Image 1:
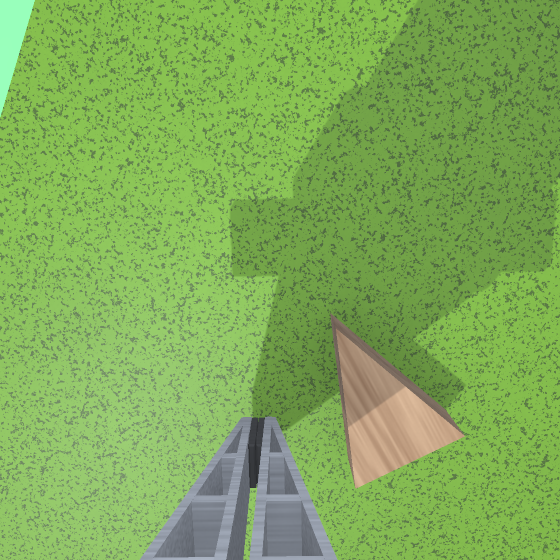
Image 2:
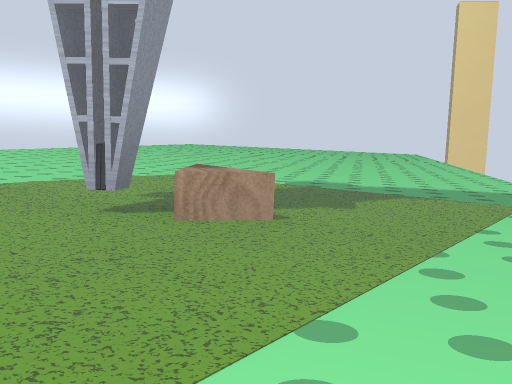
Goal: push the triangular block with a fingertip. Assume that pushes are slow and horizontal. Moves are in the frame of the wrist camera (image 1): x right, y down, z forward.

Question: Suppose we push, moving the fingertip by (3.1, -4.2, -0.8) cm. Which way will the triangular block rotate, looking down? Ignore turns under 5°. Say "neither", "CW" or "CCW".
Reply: CW
